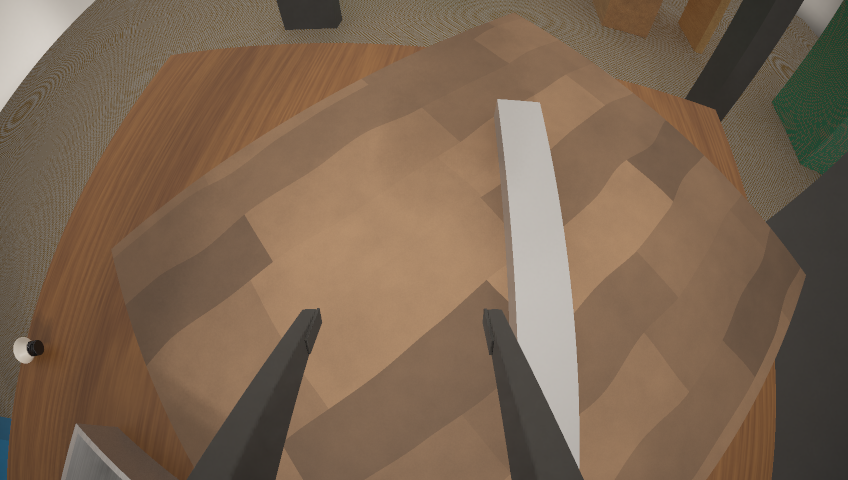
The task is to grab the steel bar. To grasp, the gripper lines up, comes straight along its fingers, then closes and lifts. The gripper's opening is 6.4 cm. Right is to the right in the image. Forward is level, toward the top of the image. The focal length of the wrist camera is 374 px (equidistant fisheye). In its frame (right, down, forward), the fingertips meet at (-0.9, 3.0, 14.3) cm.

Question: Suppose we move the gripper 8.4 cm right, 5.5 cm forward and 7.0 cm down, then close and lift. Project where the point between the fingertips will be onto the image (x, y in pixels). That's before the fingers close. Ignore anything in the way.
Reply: (543, 255)

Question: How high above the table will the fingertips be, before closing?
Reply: 1.0 cm

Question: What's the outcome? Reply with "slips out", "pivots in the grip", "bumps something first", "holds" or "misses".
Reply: holds

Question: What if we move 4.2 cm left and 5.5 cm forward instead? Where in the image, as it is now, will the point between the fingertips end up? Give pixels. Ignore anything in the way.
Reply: (314, 197)

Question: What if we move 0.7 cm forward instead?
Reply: (401, 299)

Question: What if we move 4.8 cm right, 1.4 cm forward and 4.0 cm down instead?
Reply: (502, 308)

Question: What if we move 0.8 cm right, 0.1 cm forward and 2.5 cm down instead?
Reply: (421, 326)

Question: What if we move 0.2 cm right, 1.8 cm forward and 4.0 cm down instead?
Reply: (410, 300)

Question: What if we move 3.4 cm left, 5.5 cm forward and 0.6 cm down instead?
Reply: (332, 203)

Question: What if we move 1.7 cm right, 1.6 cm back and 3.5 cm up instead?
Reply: (449, 341)

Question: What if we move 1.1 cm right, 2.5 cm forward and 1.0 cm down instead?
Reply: (428, 266)
